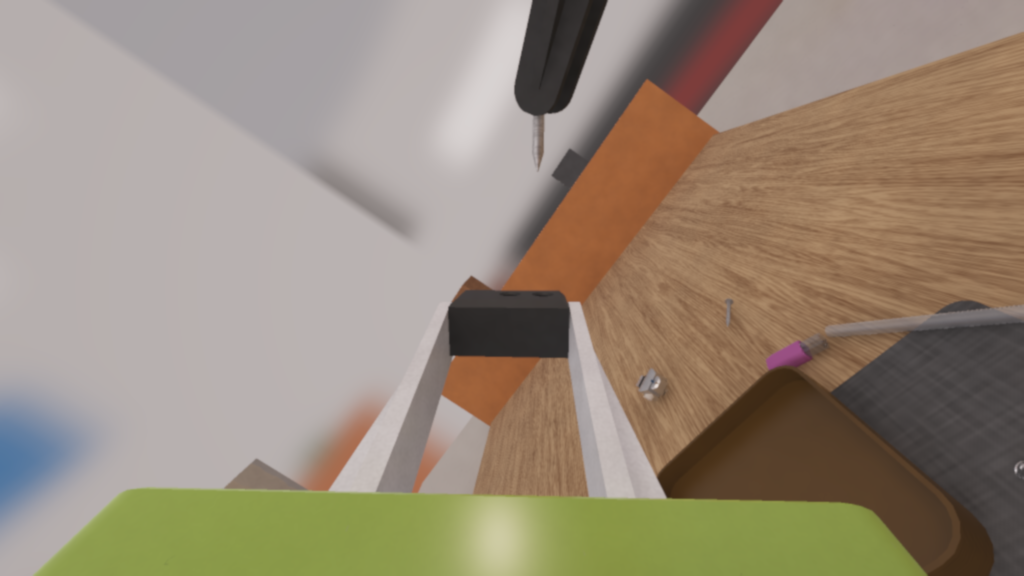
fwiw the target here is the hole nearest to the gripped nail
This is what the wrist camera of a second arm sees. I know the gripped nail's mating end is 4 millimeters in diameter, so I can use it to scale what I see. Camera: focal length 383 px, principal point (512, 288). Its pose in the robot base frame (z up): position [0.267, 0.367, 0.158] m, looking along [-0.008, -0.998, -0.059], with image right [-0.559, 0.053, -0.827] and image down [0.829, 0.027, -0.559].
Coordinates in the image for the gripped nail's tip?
(537, 171)
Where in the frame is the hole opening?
(542, 294)
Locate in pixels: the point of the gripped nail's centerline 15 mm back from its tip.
(538, 126)
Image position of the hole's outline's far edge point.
(542, 292)
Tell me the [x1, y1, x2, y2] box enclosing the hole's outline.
[534, 292, 551, 295]
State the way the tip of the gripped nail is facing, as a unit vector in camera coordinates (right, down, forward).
[-0.02, 0.99, 0.10]
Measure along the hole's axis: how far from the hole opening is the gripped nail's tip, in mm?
43.0 mm
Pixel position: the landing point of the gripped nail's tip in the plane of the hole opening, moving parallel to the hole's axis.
(536, 293)
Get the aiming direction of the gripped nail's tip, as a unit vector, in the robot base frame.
[0.83, -0.08, -0.55]
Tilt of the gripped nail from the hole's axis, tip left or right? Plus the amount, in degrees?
Left, 1°
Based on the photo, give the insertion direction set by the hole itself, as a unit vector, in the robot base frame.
[0.81, -0.14, -0.57]
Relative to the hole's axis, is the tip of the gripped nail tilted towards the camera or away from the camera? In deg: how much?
Towards, 4°
